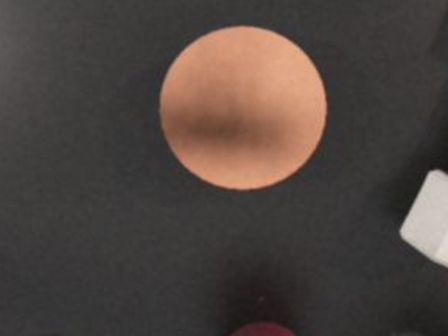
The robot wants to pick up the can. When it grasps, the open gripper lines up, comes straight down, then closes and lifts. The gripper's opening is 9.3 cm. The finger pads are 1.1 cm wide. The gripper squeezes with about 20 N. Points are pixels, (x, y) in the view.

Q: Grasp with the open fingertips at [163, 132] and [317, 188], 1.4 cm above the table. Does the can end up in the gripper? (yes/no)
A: no
